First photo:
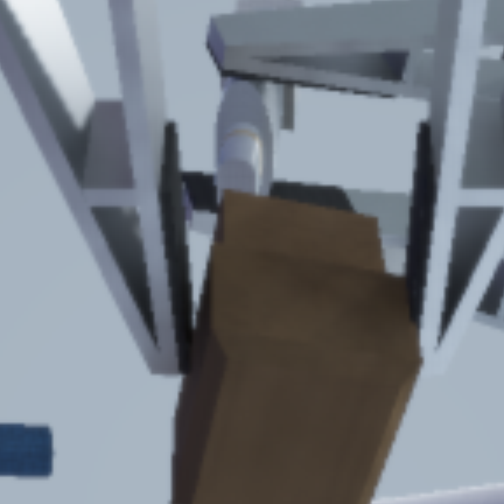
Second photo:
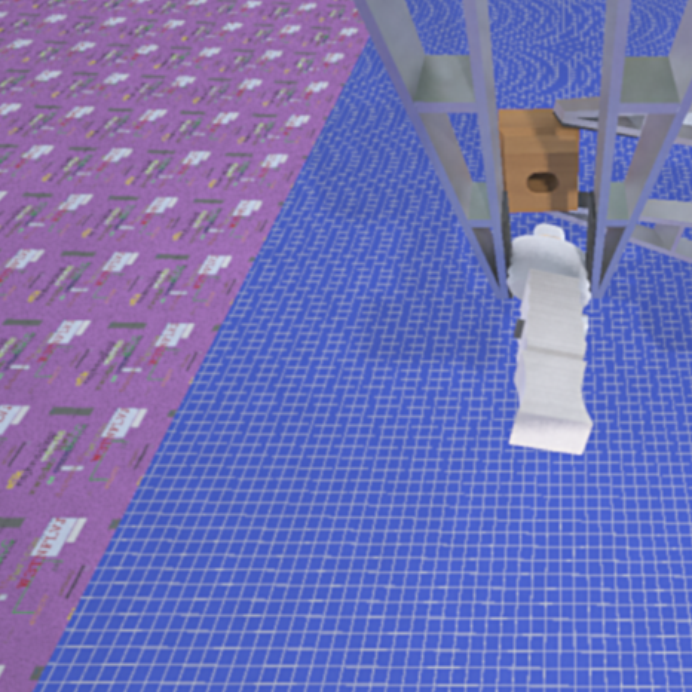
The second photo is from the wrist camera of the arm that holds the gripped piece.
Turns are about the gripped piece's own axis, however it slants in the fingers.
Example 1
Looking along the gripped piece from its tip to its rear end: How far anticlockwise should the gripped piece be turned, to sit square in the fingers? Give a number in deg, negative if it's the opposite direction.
-13
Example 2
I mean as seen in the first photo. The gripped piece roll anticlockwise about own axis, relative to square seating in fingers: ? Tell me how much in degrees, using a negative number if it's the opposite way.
13
